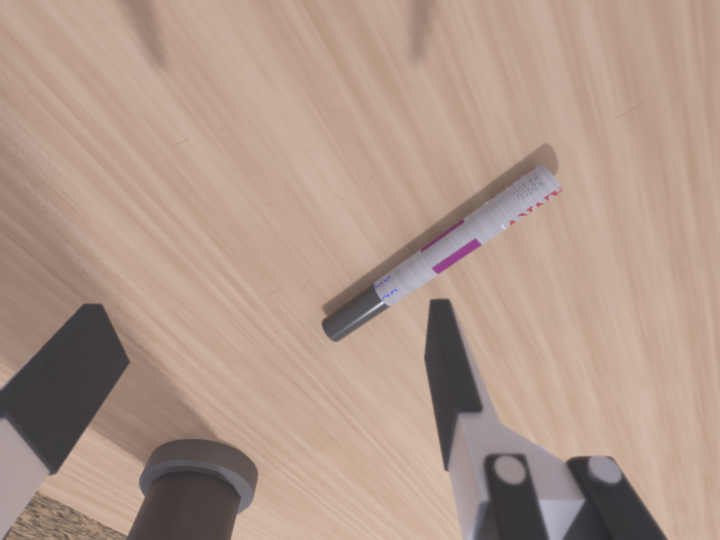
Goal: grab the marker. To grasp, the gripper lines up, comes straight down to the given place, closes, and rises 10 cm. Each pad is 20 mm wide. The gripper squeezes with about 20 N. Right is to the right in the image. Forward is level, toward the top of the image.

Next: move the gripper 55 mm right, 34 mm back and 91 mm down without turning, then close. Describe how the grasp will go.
It's held firmly, and lifts cleanly.

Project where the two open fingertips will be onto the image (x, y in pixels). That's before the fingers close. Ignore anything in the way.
[335, 262] and [501, 260]

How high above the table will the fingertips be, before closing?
7 mm
